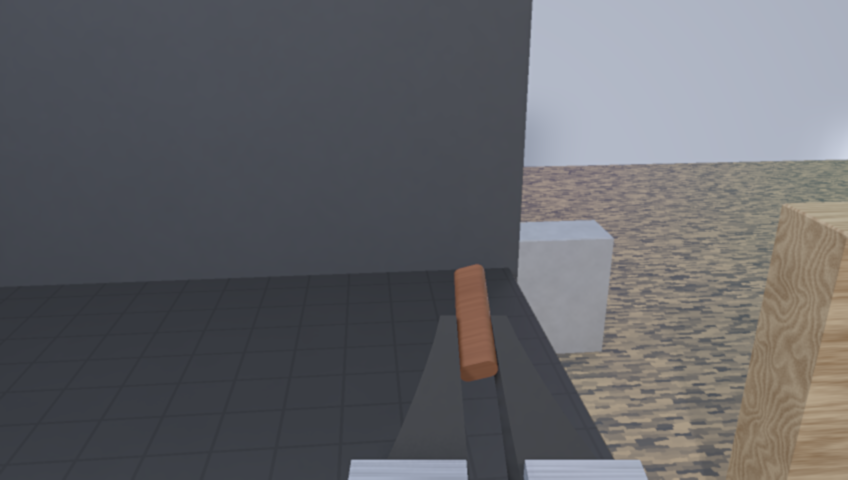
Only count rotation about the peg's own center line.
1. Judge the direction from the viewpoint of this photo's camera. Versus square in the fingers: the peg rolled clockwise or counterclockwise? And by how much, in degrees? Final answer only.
17 deg counterclockwise
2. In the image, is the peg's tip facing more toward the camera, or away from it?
away
